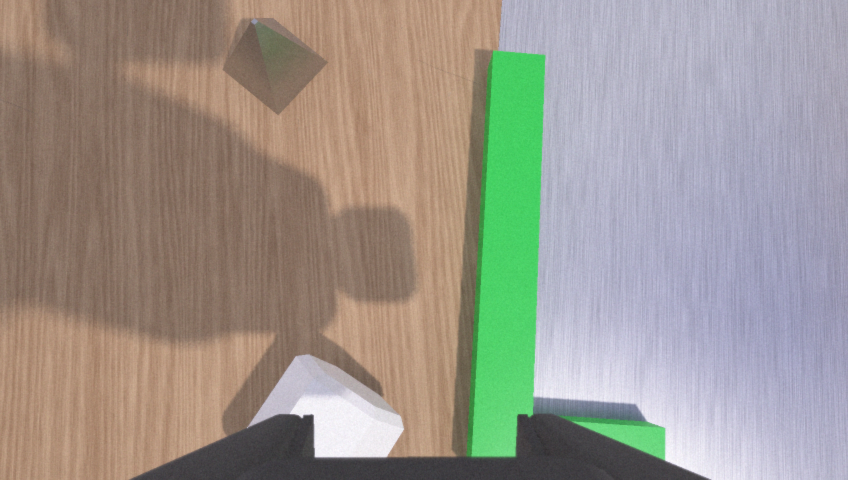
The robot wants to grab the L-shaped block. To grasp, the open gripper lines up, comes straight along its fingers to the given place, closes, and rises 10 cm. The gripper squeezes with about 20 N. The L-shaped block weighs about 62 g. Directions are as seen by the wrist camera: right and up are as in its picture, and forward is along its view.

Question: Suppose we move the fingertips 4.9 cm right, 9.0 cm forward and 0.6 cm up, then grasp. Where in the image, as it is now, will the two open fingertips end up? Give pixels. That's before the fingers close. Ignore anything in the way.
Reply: (486, 335) and (600, 335)

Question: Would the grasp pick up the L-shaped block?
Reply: No.
